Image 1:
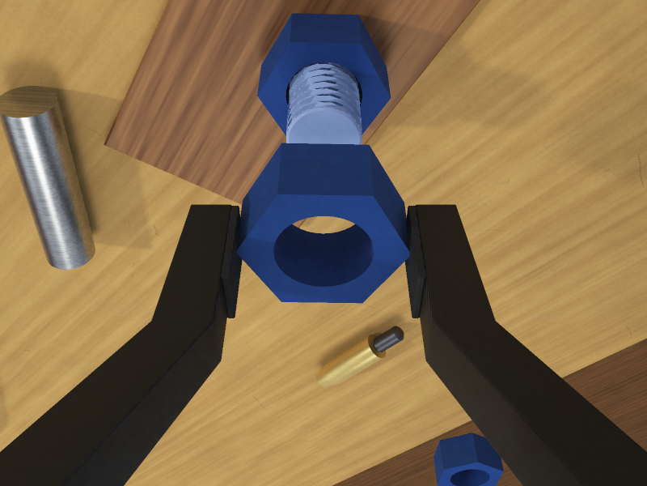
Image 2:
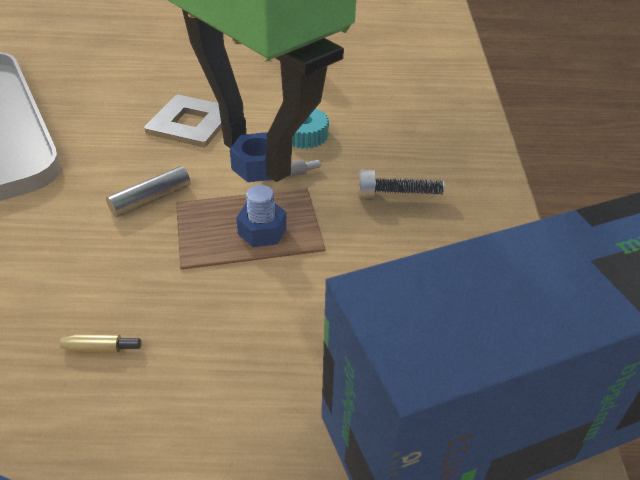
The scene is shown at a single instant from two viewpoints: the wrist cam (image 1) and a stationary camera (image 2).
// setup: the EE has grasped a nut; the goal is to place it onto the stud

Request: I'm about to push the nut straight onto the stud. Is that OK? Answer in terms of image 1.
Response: Yes. It's lined up and straight, so slide it straight on.
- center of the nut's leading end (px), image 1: [323, 200]
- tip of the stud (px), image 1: [324, 141]
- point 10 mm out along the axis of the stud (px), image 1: [324, 171]
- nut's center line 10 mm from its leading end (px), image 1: [323, 238]
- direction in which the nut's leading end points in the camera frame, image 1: [0.00, -0.70, 0.71]
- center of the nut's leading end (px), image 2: [258, 167]
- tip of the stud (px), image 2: [260, 192]
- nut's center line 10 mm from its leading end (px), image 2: [257, 152]
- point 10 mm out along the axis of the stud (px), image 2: [259, 179]
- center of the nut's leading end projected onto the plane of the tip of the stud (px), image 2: [259, 192]
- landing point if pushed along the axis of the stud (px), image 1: [323, 141]

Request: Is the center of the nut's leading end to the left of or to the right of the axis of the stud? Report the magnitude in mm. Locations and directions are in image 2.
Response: left, 0.1 mm

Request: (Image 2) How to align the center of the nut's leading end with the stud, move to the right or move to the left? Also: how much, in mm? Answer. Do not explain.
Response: right, 0.1 mm
